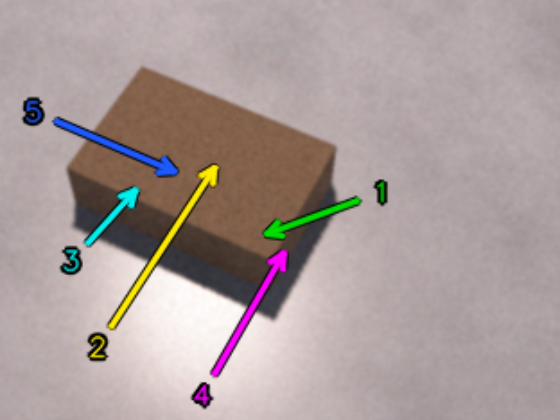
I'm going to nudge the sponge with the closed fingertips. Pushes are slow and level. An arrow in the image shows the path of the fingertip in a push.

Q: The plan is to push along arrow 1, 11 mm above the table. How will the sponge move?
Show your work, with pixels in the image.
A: The push goes from [357, 200] to [267, 233].
In the image, it goes mostly left.
The center of mass is at [203, 174].
The push's line passes below the center of mass.
Pushing left, below the center of mass, turns it clockwise.
Answer: It slides, and turns clockwise by about 20° (seen from above).
